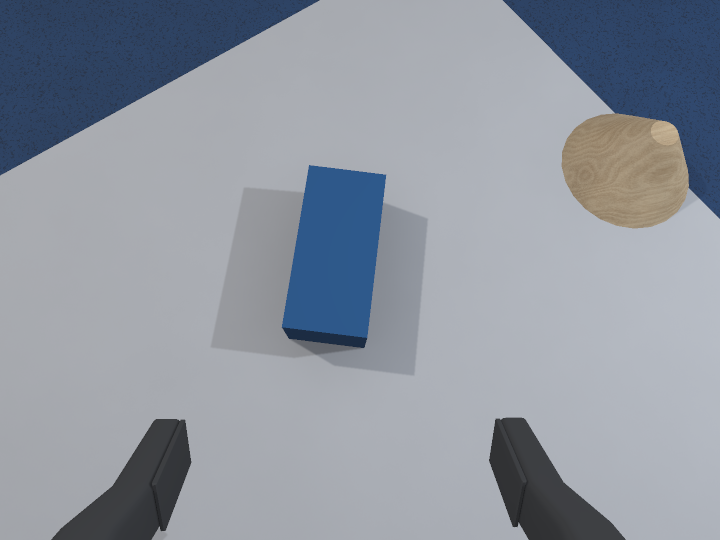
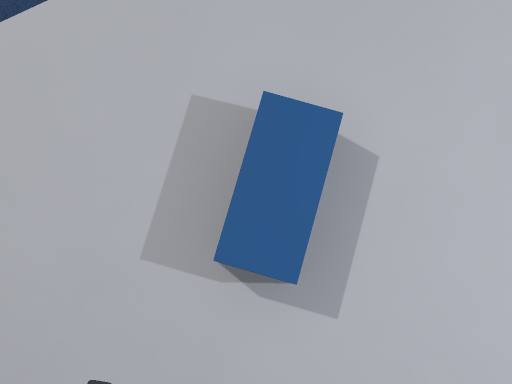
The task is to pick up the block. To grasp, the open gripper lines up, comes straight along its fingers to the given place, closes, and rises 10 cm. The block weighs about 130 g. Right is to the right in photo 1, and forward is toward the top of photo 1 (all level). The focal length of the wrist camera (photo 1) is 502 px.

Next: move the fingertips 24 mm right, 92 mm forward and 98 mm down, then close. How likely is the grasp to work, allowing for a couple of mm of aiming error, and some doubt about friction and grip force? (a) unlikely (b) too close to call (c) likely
a

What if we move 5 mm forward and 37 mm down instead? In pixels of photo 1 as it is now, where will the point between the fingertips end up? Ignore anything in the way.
(343, 423)

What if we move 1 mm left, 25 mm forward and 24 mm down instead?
(339, 367)

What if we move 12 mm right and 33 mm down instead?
(373, 437)

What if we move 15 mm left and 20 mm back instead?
(291, 510)

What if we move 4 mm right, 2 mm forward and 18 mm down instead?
(354, 432)

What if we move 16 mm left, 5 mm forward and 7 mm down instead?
(295, 422)

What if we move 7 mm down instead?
(341, 439)

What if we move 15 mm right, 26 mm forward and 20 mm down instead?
(382, 365)
